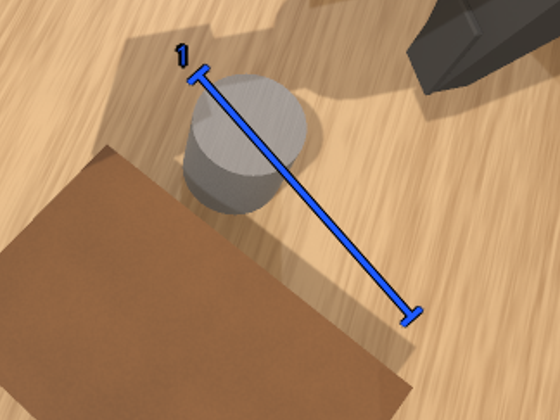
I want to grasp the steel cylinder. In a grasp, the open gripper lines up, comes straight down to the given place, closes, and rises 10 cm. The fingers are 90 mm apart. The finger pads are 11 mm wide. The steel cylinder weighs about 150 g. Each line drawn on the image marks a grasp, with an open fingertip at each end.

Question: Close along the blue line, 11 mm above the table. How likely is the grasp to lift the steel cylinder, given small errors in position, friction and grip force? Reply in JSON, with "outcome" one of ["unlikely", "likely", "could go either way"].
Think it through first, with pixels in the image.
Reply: Open fingertips: [198, 74] and [411, 316]
Way in: clear.
The fingers overlap it by 17 mm from their tips.
Width at the pads: 29 mm
Once gripped, the pads press on it about 5° from head-on.
Weight: about 150 g
Center of mass: [240, 147], 7 mm horizontally from the middle of where it's gripped
The pads can hold that.
Answer: {"outcome": "likely"}
